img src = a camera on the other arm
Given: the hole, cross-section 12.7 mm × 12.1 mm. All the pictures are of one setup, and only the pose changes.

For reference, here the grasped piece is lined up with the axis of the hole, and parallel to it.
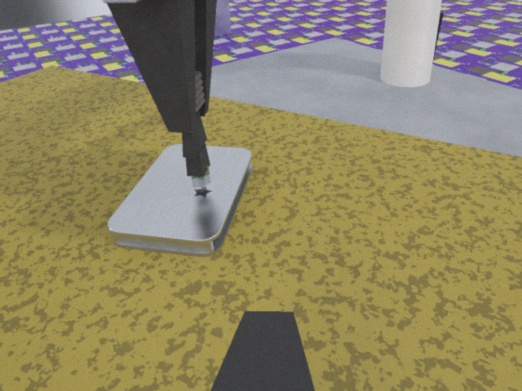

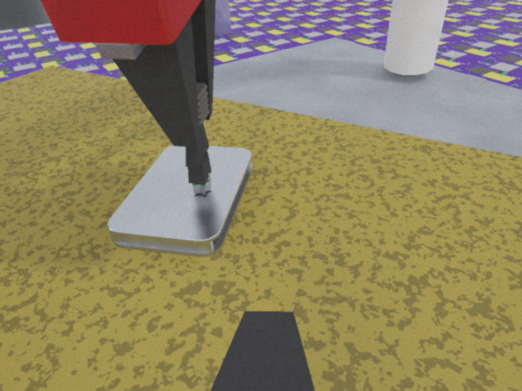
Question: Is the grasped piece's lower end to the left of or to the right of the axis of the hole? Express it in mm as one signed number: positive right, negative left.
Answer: -0.1

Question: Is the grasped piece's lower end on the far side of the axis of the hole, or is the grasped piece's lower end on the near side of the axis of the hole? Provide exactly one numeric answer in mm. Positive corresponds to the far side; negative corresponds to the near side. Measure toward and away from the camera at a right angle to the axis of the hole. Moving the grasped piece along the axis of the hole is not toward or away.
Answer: 0.0

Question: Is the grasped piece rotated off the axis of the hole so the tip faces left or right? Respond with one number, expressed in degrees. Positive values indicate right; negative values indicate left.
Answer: -2

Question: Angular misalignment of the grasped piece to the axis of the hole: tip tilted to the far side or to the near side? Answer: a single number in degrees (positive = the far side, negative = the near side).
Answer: 5

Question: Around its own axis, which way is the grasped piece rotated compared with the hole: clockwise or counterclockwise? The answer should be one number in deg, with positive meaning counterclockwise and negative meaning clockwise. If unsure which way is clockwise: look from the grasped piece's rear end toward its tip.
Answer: 0

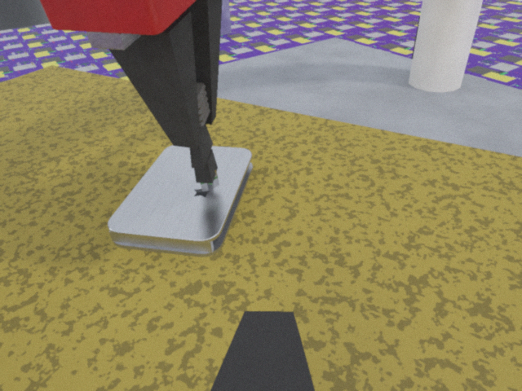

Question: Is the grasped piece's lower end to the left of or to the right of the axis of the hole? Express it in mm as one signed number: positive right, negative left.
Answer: 5.1

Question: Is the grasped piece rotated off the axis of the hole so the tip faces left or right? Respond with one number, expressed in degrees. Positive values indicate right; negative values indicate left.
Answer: 4

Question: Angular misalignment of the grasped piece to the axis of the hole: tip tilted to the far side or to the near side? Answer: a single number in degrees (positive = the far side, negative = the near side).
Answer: 9

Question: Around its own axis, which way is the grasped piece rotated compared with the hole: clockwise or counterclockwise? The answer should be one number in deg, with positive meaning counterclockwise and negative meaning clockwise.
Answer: 3

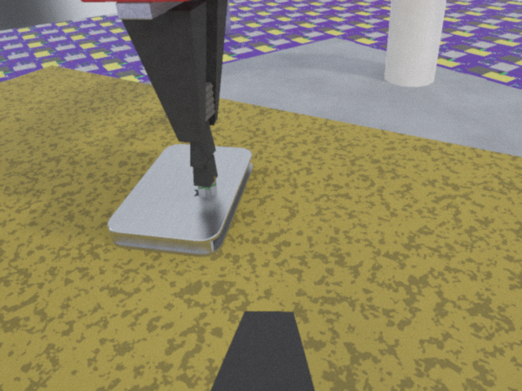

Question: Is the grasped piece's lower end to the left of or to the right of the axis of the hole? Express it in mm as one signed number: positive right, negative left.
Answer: 3.0

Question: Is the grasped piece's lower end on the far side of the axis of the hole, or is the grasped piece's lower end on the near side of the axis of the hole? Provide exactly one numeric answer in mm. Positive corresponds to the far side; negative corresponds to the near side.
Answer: -4.5

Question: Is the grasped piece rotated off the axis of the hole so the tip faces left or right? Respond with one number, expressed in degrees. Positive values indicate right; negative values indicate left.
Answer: -2

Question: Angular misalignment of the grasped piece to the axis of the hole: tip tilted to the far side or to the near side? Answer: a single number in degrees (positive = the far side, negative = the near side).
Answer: -3

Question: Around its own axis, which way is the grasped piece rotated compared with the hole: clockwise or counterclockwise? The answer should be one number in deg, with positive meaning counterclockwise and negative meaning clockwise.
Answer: -4

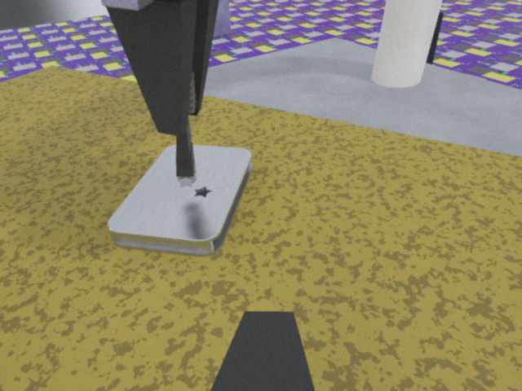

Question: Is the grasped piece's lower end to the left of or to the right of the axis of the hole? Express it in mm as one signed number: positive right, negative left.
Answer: -8.4

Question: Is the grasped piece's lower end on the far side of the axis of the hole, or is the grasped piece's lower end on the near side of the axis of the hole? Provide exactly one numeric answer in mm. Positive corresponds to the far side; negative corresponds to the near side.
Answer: -0.6

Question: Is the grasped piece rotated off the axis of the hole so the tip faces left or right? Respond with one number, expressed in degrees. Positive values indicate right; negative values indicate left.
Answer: -5

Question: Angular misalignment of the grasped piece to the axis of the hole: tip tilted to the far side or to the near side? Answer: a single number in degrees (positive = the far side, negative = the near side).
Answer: 5

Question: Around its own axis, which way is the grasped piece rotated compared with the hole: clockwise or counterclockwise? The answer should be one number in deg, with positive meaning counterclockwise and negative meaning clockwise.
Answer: 16

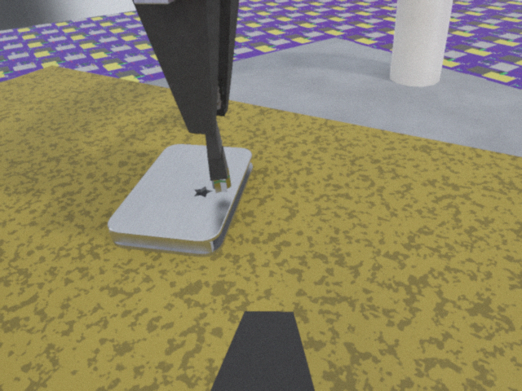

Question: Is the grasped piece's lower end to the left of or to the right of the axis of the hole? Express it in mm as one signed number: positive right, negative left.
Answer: 12.3

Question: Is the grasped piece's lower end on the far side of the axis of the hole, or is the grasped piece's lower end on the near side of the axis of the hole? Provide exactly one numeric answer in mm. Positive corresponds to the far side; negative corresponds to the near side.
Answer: -7.9

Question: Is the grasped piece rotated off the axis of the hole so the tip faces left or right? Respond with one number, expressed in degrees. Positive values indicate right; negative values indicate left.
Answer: 3

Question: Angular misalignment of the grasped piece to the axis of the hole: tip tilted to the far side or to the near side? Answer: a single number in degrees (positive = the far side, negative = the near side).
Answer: -6

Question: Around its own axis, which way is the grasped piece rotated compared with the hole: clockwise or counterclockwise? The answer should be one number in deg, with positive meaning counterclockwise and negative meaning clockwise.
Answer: 14
